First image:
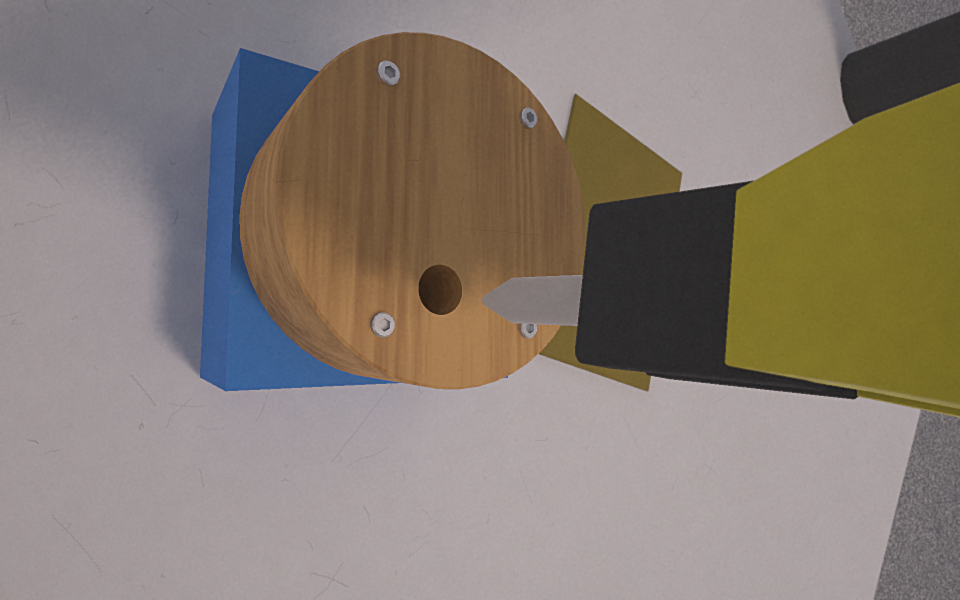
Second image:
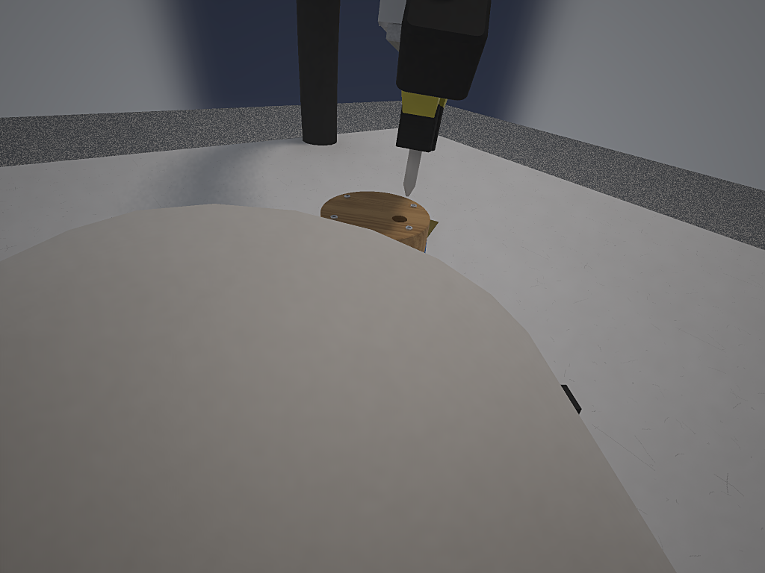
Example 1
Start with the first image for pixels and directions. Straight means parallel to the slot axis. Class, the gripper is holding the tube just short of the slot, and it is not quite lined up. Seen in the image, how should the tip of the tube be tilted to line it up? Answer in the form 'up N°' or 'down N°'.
down 4°

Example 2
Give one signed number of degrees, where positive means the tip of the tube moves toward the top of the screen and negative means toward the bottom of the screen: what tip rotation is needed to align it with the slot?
-4

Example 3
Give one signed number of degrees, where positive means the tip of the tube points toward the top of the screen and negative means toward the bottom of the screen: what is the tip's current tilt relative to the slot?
4

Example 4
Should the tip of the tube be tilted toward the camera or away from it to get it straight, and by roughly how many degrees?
Away from the camera, 11°

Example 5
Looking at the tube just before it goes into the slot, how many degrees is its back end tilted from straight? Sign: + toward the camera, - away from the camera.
-11°

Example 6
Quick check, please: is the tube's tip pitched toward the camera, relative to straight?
Yes

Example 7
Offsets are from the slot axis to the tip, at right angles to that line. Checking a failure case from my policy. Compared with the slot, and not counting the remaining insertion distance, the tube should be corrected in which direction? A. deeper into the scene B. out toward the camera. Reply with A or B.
A

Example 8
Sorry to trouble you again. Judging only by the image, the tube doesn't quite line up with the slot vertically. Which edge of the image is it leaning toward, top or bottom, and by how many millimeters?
Bottom, 3.2 mm

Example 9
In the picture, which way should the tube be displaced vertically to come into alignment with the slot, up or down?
Up
